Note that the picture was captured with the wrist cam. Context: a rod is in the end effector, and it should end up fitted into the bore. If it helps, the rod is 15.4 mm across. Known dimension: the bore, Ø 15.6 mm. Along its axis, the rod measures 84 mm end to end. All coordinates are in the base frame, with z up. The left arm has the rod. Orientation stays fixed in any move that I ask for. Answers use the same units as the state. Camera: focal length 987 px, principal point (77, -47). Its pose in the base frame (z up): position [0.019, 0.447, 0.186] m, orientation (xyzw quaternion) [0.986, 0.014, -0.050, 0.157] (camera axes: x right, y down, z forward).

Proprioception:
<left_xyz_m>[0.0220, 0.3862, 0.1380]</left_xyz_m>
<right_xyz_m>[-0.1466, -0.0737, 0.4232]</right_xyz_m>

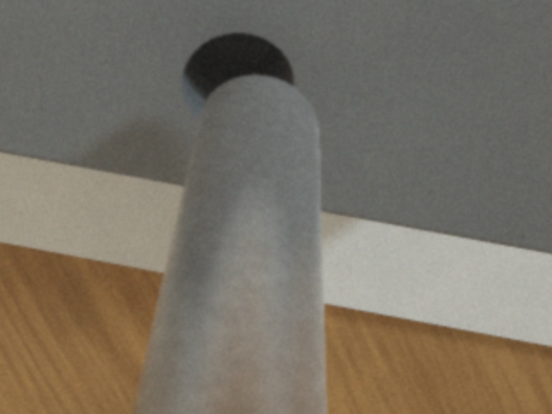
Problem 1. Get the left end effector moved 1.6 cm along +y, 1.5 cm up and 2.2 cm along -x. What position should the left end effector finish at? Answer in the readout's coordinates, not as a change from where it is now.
[0.0000, 0.4022, 0.1530]
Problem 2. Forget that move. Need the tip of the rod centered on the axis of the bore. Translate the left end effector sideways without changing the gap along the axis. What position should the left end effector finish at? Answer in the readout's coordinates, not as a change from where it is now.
[0.0198, 0.3876, 0.1380]
